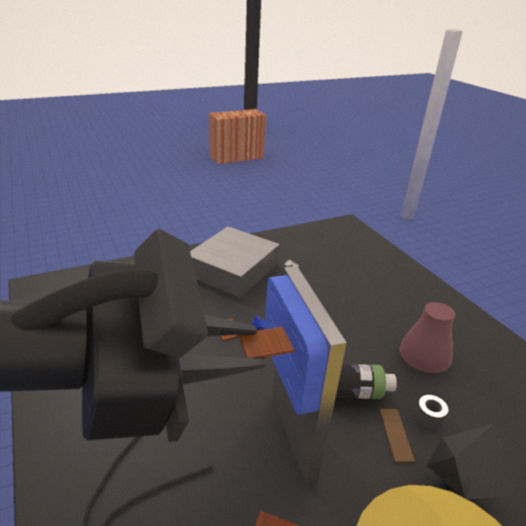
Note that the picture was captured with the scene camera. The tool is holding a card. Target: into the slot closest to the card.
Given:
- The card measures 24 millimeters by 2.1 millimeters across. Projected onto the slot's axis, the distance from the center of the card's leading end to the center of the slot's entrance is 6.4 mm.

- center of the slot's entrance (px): x=297, y=337
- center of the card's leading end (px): x=288, y=339
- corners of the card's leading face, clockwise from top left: x=282, y=326, x=294, y=350, x=294, y=352, x=282, y=328
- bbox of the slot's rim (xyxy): [291, 325, 303, 351]
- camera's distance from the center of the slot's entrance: 31.7 cm
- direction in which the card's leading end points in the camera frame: [0.97, -0.13, 0.23]
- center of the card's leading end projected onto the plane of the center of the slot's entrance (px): x=297, y=337

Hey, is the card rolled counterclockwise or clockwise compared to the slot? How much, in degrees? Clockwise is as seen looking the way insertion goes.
0.0°

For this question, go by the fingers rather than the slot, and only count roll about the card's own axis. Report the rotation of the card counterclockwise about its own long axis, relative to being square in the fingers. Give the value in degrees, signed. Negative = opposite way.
14.0

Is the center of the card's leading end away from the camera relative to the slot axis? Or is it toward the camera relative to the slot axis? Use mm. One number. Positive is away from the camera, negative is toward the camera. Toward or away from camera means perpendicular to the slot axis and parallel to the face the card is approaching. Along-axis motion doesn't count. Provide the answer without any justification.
0.0
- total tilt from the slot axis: 0.5°
